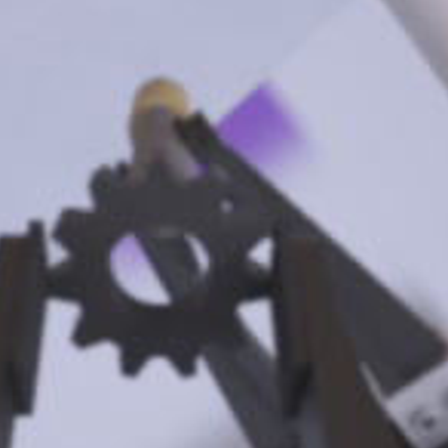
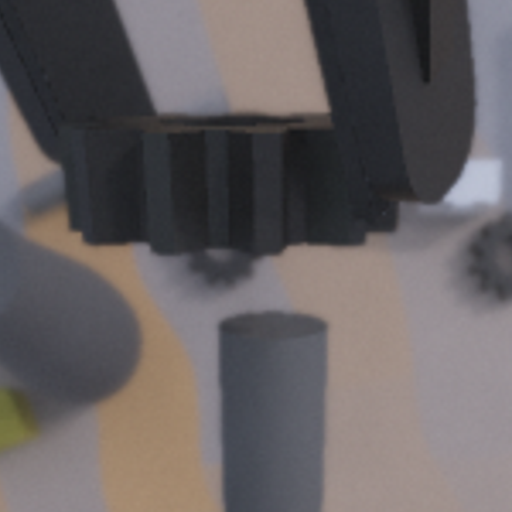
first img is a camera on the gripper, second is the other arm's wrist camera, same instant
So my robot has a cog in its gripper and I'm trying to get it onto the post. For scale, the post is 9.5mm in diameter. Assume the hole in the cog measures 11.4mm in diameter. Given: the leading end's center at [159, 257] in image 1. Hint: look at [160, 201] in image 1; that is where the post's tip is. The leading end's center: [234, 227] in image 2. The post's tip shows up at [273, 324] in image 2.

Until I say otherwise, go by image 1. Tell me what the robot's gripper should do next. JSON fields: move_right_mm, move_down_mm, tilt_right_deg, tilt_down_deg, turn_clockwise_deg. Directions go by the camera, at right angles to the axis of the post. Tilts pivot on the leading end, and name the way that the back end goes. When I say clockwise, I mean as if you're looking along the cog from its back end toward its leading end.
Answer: {"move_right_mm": 0.2, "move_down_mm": -4.8, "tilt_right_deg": 1, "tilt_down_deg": 0, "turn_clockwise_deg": 0}
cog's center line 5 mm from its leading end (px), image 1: [158, 269]
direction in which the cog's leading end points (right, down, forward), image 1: [0.01, -0.33, 0.94]
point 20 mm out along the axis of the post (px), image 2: [273, 54]
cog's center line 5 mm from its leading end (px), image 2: [232, 156]
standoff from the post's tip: 8.4 mm
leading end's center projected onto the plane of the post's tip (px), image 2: [236, 335]
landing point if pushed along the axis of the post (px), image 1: [159, 238]
